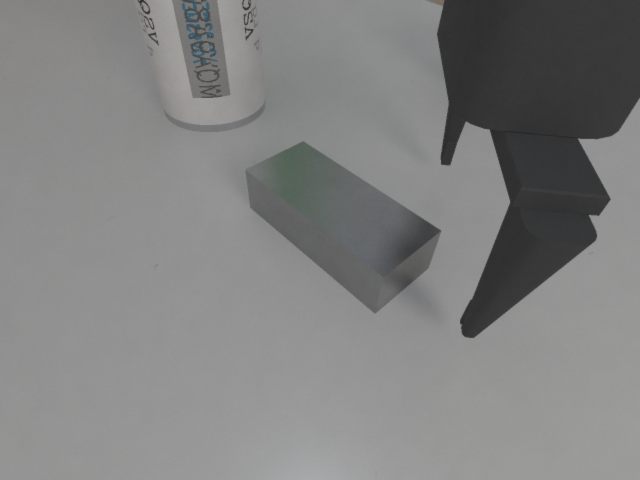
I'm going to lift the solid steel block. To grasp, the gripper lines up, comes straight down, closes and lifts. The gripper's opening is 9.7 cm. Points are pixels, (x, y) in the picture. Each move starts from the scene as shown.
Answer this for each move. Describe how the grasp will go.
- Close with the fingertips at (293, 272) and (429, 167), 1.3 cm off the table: It's held firmly, and lifts cleanly.
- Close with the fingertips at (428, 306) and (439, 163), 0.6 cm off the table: A finger catches its edge, and pushes it aside.
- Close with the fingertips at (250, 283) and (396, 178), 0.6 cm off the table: It's held firmly, and lifts cleanly.
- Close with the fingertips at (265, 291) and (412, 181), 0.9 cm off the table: It's held firmly, and lifts cleanly.
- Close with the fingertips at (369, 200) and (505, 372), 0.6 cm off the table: It slips out of the fingers as they lift.
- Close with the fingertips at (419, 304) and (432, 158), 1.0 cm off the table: It slips out as the fingers close.
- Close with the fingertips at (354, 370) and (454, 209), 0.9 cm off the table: It slips out as the fingers close.
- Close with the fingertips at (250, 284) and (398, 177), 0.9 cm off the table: It's held firmly, and lifts cleanly.
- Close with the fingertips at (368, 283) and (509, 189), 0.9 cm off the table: A finger hits the solid steel block on the way in.
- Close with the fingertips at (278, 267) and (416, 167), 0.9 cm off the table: It's held firmly, and lifts cleanly.
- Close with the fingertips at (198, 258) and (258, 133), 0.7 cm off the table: The fingers miss it, and close on air.
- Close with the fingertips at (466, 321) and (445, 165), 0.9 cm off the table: The fingers miss it, and close on air.
